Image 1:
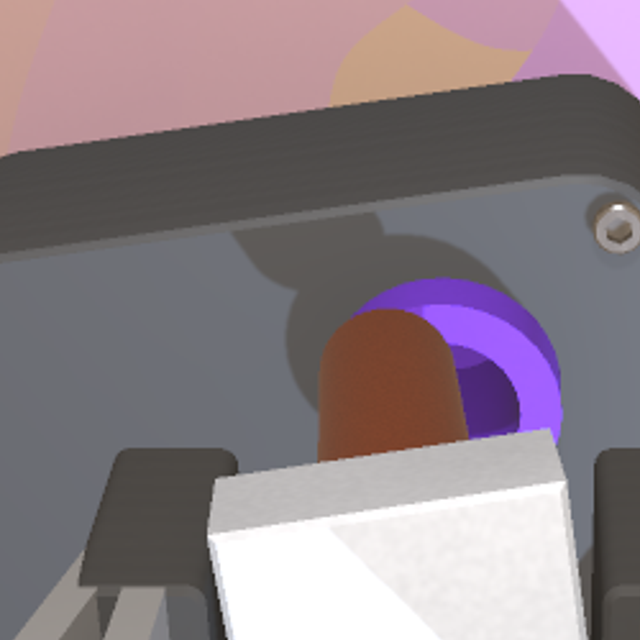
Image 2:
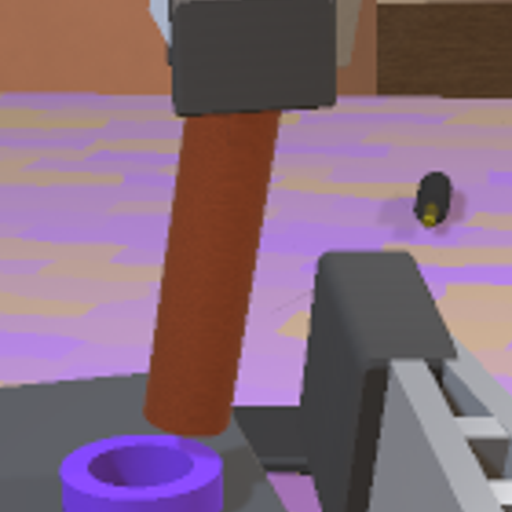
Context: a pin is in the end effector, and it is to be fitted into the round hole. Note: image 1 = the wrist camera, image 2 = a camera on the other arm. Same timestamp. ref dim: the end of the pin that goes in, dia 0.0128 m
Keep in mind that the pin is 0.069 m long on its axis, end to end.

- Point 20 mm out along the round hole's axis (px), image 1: [435, 516]
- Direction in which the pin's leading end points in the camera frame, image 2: [-0.08, 0.91, 0.41]
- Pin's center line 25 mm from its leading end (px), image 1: [394, 458]
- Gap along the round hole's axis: 5.4 mm
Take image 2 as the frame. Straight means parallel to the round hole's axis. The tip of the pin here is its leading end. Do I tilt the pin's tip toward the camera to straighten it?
Yes.
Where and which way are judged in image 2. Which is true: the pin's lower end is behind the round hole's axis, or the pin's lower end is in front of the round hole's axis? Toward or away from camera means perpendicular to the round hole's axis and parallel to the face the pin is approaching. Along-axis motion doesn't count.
Behind
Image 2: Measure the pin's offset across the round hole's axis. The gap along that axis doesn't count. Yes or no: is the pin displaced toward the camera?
No
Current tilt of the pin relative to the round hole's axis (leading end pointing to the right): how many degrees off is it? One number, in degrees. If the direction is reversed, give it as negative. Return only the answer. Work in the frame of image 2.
-10.0
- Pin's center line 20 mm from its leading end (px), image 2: [205, 292]
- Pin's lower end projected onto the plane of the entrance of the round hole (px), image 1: [390, 349]
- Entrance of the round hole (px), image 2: [140, 465]
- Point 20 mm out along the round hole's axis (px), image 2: [133, 336]
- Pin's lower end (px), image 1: [387, 374]
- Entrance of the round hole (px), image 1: [442, 414]
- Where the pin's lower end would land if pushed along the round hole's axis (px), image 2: [187, 450]
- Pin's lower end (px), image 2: [186, 416]
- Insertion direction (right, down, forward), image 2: [0.08, 0.94, 0.32]
